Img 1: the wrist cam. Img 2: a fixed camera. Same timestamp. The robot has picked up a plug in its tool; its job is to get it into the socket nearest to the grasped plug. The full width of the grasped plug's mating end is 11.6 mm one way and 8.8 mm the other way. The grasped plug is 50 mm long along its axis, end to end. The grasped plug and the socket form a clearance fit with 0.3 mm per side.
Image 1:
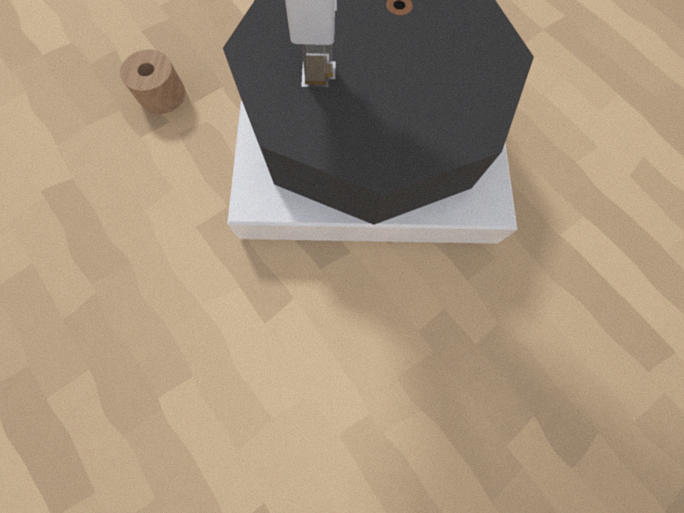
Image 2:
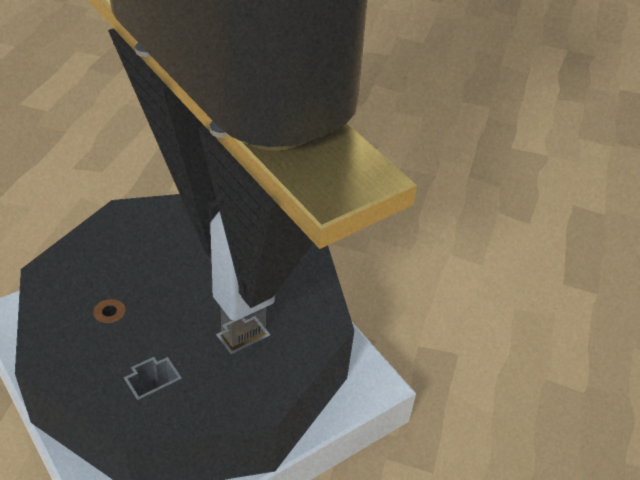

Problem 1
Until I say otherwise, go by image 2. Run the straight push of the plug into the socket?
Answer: Yes. It's lined up and straight, so guide it straight in.
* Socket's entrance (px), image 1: [315, 69]
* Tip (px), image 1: [315, 67]
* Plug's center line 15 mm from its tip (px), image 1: [313, 26]
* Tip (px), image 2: [243, 332]
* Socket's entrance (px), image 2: [243, 334]
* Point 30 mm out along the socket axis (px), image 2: [243, 266]
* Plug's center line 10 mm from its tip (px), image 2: [243, 310]
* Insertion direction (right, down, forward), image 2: [-0.07, 0.71, 0.70]
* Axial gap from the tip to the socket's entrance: 1.2 mm
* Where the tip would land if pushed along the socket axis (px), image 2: [243, 334]
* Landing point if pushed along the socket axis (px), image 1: [315, 70]
